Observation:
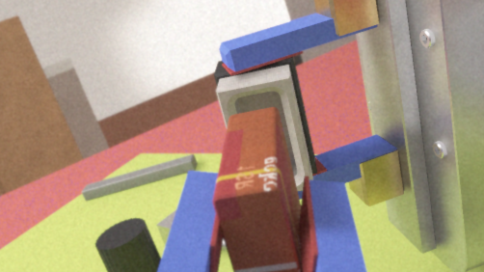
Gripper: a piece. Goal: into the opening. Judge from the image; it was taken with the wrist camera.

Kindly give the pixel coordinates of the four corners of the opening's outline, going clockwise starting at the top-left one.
(232,101), (278,92), (299,180), (255,187)
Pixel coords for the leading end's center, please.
(265,163)
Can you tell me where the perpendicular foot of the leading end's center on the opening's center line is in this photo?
(265,200)
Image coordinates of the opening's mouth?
(266,141)
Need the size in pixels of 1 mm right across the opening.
3.6
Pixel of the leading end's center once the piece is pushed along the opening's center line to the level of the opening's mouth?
(267,110)
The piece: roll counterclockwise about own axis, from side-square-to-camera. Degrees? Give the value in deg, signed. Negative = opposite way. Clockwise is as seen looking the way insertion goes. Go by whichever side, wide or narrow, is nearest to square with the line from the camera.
14
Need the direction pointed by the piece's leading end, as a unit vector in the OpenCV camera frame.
[0.09, -0.37, 0.92]
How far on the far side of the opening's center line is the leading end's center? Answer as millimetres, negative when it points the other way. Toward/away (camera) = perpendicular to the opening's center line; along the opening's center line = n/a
-9.5
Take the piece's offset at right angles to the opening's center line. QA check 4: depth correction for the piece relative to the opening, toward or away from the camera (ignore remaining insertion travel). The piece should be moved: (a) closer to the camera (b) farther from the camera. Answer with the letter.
b
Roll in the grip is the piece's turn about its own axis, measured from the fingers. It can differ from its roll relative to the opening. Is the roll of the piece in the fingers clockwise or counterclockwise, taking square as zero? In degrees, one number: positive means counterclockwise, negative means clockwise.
16
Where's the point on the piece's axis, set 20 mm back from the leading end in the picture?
(264,218)
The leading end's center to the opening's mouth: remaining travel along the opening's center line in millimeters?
28.6 mm
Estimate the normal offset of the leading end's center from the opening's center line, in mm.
9.5
